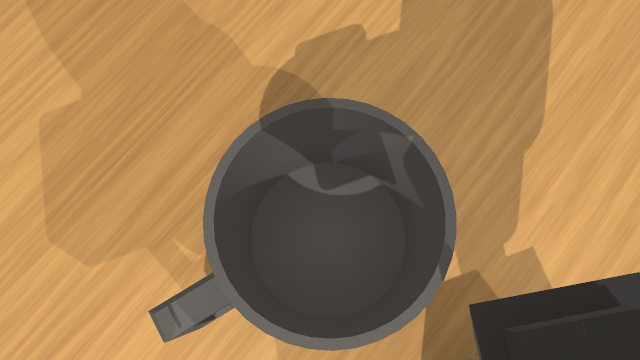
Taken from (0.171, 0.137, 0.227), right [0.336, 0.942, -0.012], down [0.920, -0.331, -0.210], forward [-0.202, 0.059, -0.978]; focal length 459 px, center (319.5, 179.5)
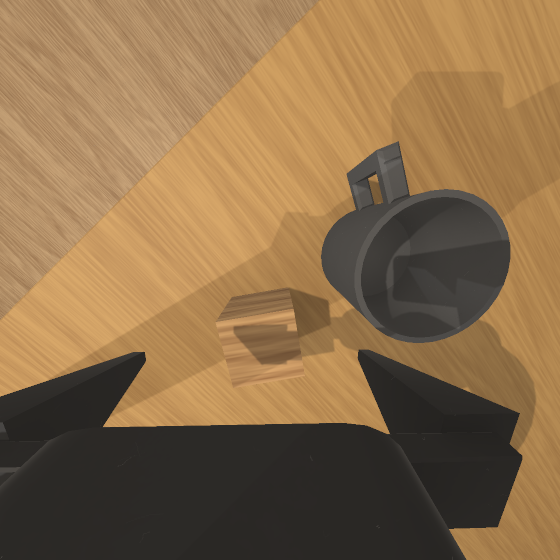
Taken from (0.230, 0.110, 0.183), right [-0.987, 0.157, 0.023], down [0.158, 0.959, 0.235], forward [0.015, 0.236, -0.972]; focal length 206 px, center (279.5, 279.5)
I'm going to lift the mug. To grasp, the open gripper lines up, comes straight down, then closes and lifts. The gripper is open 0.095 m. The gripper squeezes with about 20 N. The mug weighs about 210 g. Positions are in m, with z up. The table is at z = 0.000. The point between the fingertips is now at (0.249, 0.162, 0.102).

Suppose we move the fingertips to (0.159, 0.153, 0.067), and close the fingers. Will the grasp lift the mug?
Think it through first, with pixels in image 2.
Open fingertips: (325, 285) and (482, 285)
Their height above the table: 0.067 m
Way in: clear.
The fingers overlap it by 0.013 m from their tips.
Width at the pads: 0.079 m
Once gripped, the pads press on it head-on.
Weight: about 210 g
Center of mass: (383, 252), 0.016 m horizontally from the middle of where it's gripped
The pads can hold that.
Answer: Yes
